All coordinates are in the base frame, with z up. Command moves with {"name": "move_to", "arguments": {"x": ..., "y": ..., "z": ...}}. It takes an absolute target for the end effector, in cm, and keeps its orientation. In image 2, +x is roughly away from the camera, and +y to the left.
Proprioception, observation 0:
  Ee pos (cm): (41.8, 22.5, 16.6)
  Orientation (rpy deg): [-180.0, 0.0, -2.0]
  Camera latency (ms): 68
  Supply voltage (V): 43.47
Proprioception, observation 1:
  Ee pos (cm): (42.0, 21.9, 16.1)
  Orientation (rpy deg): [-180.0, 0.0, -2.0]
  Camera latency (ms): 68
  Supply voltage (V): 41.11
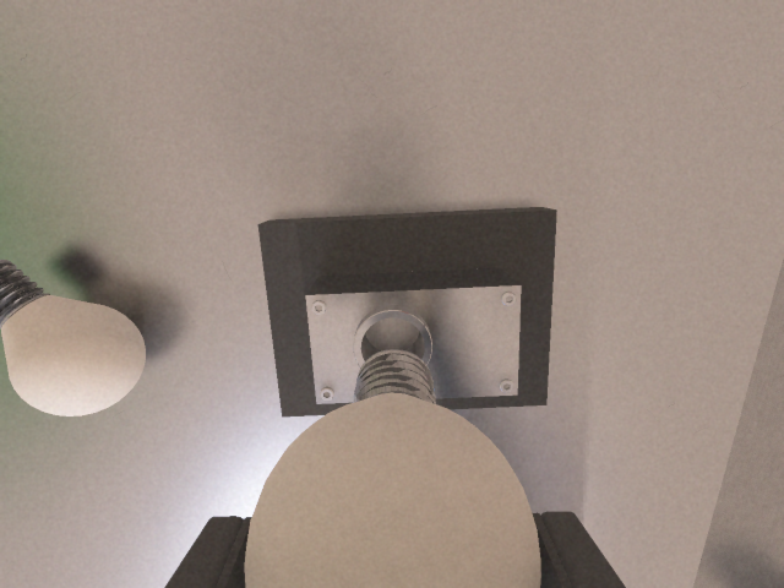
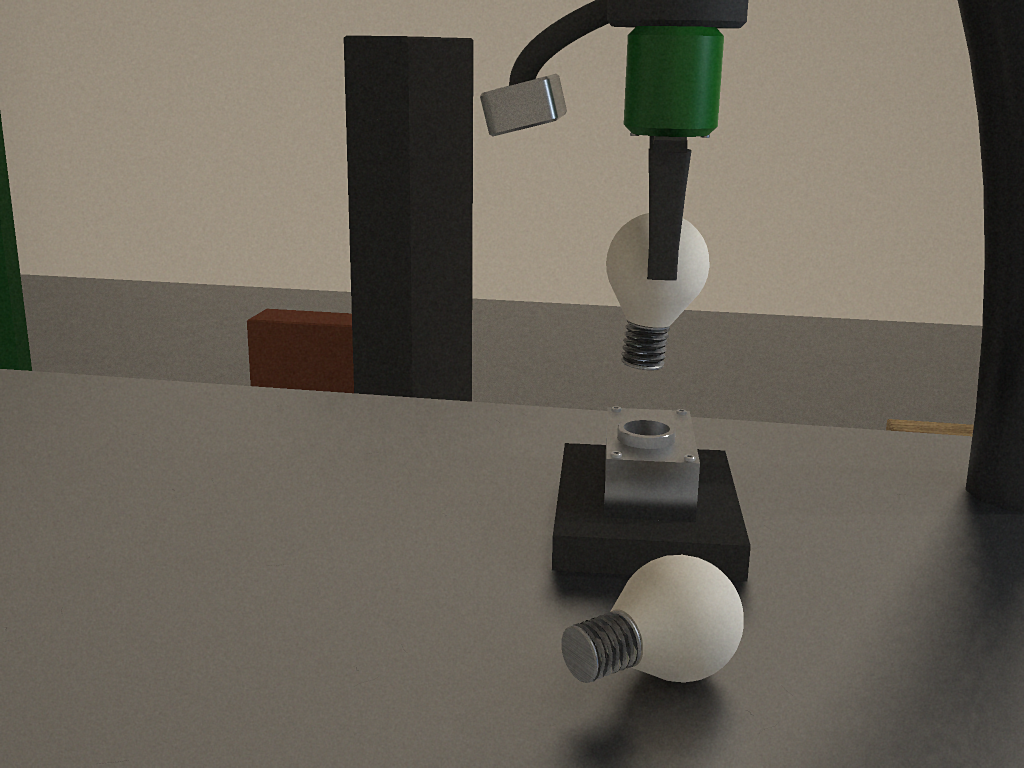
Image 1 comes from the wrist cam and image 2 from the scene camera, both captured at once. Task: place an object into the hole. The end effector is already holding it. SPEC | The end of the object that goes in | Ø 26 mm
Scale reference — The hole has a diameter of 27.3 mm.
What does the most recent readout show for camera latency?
68 ms
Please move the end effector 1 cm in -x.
{"name": "move_to", "arguments": {"x": 41.0, "y": 21.9, "z": 16.1}}
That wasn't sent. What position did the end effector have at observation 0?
(41.8, 22.5, 16.6)
